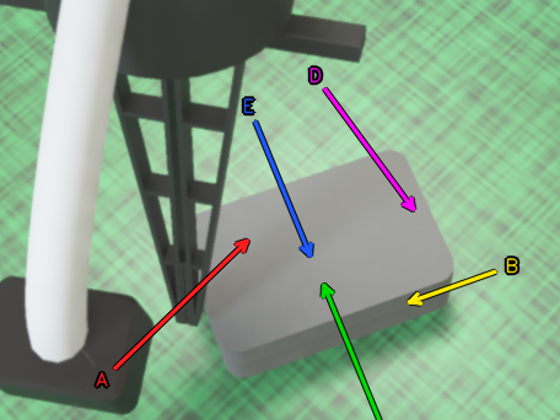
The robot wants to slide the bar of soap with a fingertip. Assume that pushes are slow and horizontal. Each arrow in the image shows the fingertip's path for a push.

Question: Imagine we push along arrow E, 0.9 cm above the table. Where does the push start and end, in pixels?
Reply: From (255, 122) to (310, 255)

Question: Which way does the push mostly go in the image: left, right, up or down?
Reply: down

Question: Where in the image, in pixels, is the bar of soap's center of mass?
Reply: (317, 262)

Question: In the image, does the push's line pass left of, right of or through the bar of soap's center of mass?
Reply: Through it

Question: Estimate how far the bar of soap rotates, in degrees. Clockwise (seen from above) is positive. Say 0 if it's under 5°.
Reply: 0
